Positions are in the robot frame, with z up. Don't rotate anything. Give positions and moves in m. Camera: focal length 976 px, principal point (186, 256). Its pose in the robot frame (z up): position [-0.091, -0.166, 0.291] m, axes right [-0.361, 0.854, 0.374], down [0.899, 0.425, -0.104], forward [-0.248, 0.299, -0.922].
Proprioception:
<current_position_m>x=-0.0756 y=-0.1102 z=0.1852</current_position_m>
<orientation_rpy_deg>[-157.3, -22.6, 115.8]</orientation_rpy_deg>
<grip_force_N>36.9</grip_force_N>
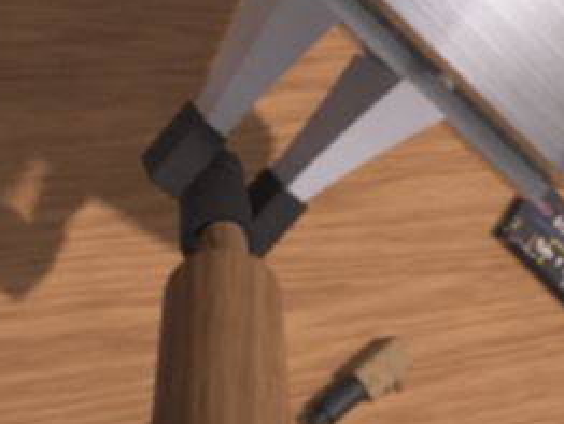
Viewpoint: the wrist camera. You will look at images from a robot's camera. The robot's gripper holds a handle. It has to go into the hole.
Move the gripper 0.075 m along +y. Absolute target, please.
x=-0.0756 y=-0.0352 z=0.1852

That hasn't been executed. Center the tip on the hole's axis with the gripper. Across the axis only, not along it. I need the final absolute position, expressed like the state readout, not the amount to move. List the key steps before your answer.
Now at x=-0.0756 y=-0.1102 z=0.1852
Move by x=0.0028 y=0.0013 z=-0.0027
x: -0.0756 + 0.0028 = -0.0728
y: -0.1102 + 0.0013 = -0.1089
z: 0.1852 - 0.0027 = 0.1825
Final answer: x=-0.0728 y=-0.1089 z=0.1825
